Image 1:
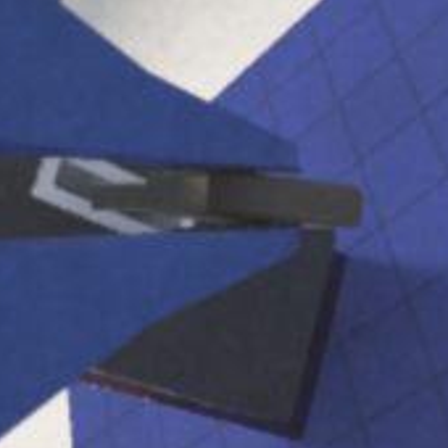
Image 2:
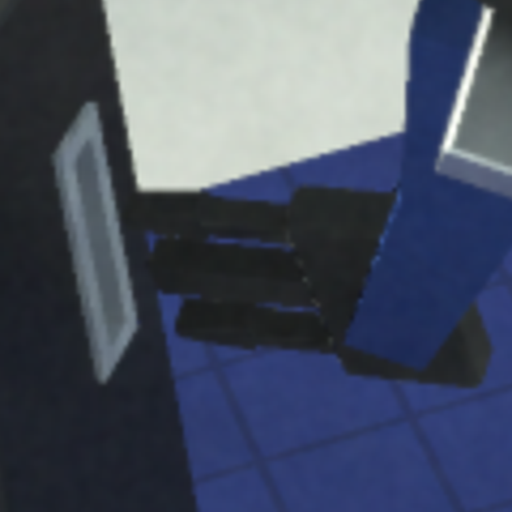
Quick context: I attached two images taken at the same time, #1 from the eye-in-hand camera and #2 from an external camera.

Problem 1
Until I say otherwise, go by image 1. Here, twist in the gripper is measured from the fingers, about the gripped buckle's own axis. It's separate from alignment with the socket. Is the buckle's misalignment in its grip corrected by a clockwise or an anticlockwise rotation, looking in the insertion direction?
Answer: Anticlockwise
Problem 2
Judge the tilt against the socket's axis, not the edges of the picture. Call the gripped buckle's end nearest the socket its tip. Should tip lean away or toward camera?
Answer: toward
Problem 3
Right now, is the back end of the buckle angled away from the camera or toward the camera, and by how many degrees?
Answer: Toward the camera, 2 degrees
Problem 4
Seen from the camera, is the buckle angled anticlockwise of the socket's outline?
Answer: Yes
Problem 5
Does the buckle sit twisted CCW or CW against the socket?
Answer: It sits twisted 16° CCW.
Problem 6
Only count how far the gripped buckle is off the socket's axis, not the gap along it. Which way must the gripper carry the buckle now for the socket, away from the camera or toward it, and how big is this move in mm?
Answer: Toward the camera, 2.7 mm.
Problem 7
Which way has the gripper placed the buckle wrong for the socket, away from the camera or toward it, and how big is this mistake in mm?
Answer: Away from the camera, 2.7 mm.
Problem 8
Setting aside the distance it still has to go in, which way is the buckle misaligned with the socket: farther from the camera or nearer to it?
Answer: Farther
